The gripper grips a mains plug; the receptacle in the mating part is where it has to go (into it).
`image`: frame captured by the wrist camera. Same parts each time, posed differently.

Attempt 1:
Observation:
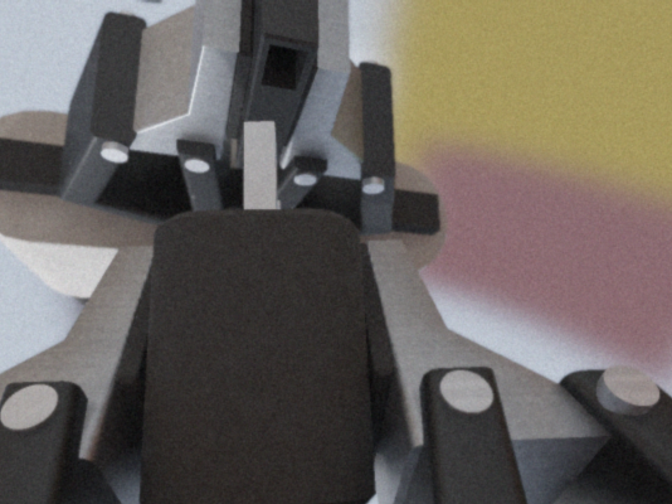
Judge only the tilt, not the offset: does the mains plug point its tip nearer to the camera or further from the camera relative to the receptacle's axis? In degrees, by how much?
0°
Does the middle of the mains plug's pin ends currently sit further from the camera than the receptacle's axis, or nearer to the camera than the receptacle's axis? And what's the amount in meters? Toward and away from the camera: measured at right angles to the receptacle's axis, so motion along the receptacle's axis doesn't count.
Further, 0.0035 m
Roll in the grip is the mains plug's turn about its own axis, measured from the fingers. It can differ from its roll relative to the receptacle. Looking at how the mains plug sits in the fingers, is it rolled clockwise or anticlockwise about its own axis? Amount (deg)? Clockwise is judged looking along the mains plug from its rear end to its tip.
0°
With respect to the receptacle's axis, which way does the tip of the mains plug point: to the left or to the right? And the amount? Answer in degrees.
Left, 1°

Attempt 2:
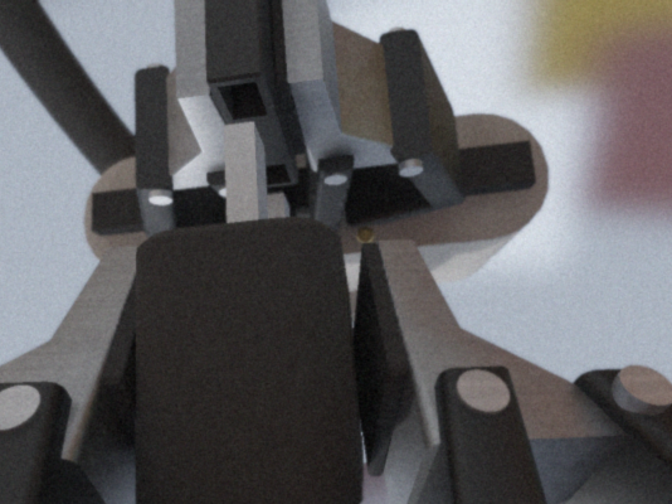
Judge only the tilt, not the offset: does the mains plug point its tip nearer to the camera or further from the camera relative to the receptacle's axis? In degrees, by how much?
0°
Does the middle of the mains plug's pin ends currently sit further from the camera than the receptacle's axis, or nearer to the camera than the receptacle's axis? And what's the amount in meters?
0.0000 m
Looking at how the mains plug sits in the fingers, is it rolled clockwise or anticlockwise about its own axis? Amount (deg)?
Anticlockwise, 9°
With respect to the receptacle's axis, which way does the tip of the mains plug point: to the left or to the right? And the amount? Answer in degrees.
0°

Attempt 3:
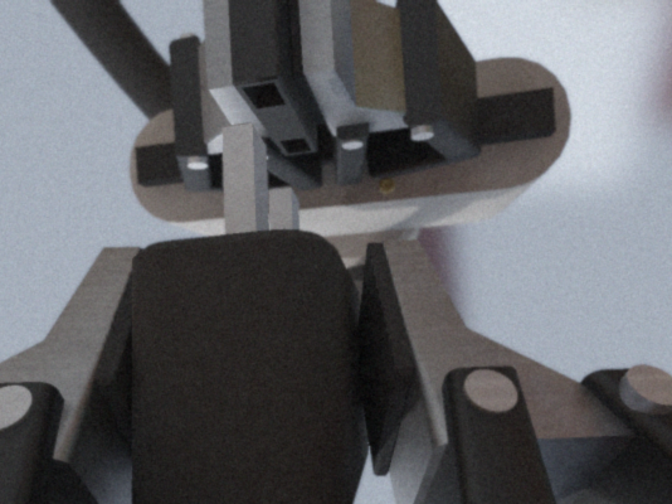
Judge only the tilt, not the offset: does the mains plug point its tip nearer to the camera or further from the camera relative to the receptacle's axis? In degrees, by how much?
Further, 5°
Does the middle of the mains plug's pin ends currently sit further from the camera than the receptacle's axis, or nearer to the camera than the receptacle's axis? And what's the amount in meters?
Nearer, 0.0119 m
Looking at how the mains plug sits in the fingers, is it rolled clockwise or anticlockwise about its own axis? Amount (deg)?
Anticlockwise, 12°
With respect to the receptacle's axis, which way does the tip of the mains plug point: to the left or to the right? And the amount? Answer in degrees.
Right, 1°

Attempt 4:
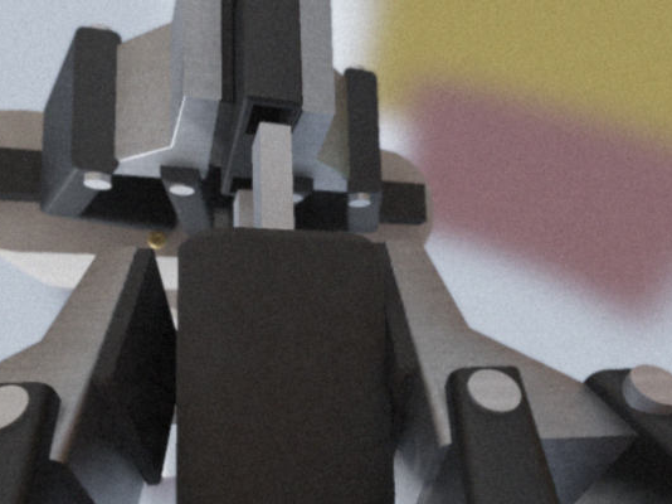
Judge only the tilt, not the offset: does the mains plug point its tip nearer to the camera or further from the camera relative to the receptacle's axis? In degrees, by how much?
0°
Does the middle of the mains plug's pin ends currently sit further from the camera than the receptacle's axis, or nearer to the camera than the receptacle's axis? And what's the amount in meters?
Nearer, 0.0002 m
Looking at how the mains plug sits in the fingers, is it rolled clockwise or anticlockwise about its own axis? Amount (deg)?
Clockwise, 14°
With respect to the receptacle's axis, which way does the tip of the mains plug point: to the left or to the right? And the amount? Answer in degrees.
0°

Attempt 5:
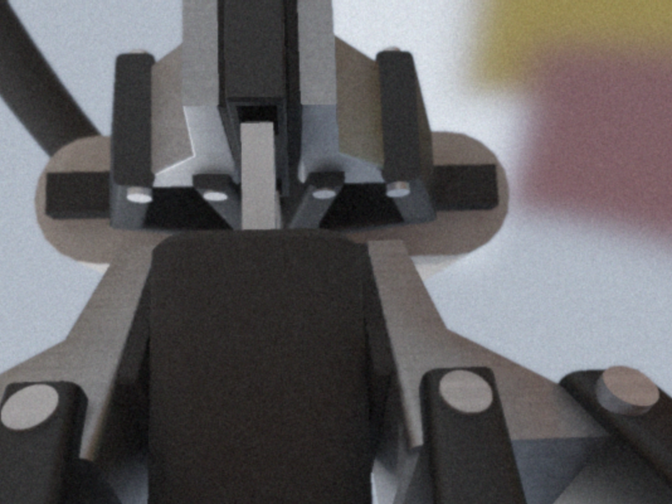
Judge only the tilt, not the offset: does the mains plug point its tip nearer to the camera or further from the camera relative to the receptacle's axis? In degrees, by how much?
0°
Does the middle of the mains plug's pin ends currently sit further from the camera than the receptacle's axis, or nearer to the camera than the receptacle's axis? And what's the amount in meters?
0.0000 m
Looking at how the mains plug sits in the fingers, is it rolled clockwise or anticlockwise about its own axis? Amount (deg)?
0°
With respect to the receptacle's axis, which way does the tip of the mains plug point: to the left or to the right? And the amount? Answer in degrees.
0°

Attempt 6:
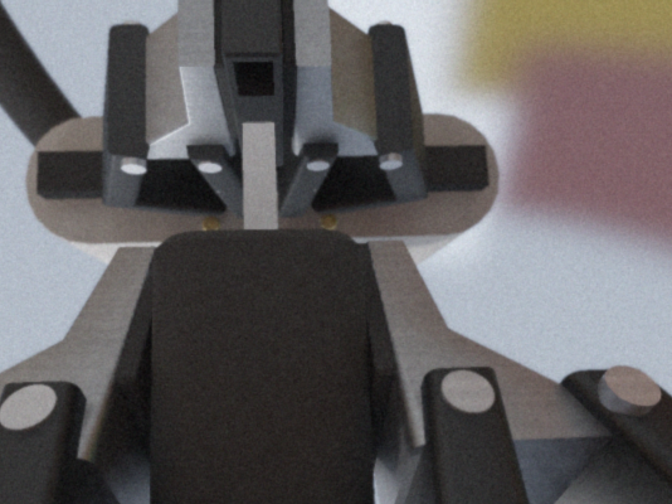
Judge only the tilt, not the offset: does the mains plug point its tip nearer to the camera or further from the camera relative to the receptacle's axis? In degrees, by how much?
0°
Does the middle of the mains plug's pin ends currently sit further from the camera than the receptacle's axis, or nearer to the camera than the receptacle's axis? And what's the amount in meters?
Further, 0.0001 m
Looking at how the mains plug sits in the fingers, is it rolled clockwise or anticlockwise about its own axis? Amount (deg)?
Clockwise, 1°
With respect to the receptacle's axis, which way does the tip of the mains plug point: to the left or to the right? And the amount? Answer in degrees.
0°

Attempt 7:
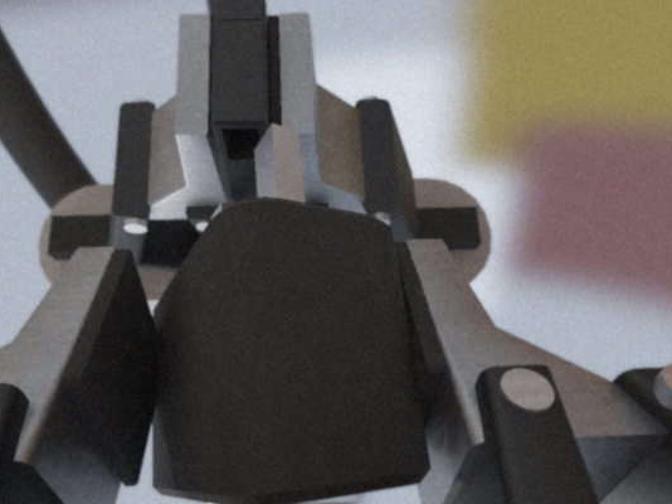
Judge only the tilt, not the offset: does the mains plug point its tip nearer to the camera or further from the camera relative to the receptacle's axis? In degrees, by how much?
Further, 1°
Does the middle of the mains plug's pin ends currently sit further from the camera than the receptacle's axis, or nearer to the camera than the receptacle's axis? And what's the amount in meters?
Nearer, 0.0031 m
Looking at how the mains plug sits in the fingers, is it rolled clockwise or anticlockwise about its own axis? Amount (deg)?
Clockwise, 26°
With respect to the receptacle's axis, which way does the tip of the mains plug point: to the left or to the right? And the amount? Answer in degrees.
Left, 3°

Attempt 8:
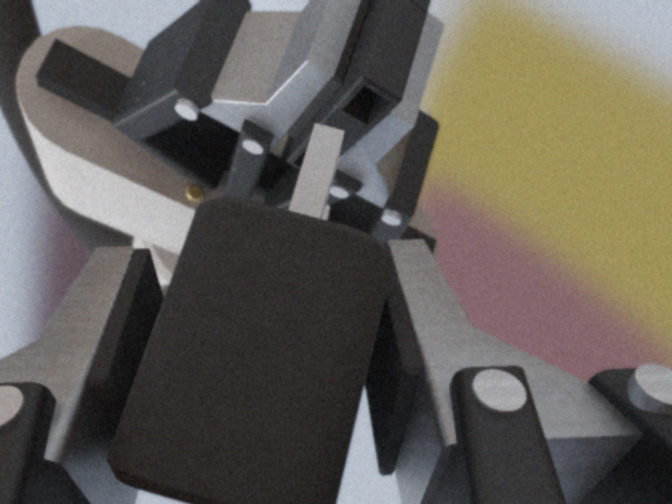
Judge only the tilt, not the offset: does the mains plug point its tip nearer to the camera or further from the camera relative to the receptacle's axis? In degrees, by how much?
Nearer, 1°
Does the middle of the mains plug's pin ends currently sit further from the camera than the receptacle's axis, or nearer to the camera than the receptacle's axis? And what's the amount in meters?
Nearer, 0.0069 m
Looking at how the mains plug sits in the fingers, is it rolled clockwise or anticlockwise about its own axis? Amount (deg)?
Clockwise, 1°
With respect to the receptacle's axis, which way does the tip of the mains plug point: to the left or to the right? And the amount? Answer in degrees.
Left, 2°
